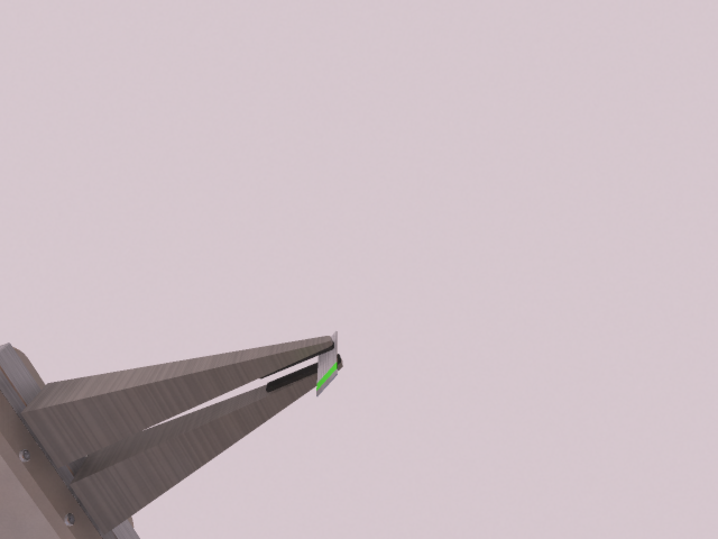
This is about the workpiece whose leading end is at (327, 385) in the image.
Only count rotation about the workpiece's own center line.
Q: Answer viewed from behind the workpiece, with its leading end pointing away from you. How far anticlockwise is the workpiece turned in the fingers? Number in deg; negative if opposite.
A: -27

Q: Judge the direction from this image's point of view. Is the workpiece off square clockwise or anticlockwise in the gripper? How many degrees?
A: anticlockwise, 27 deg
